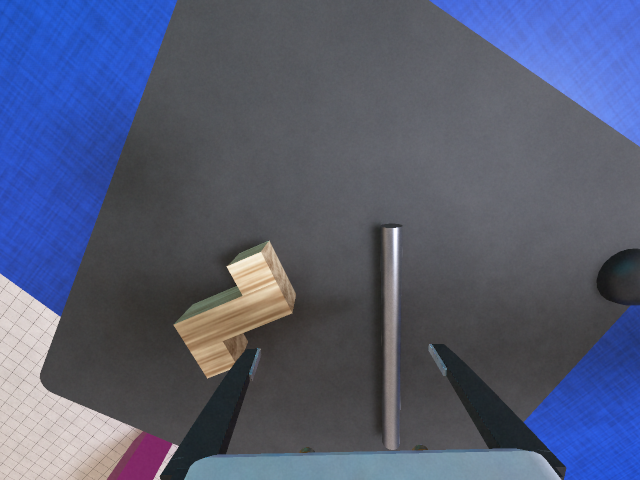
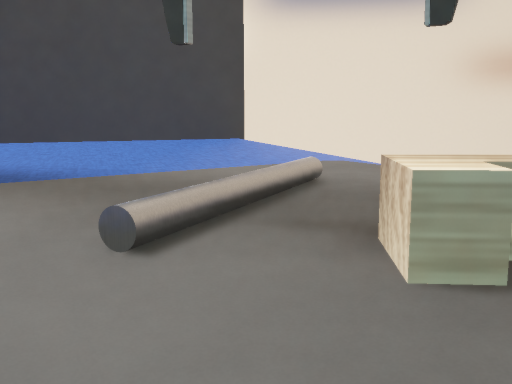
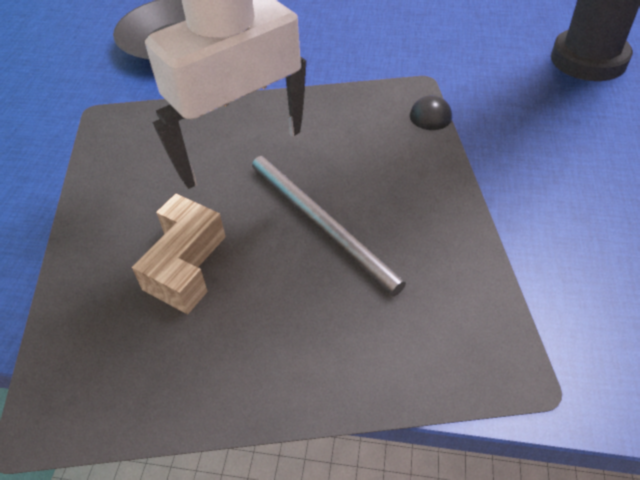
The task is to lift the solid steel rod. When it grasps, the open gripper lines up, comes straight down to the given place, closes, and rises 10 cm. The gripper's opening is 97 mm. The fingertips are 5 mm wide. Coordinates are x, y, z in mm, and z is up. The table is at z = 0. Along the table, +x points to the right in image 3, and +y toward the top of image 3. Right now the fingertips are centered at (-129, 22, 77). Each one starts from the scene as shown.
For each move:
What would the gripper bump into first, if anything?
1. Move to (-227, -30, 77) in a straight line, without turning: Nothing
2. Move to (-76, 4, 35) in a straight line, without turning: Nothing
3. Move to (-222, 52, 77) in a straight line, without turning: Nothing
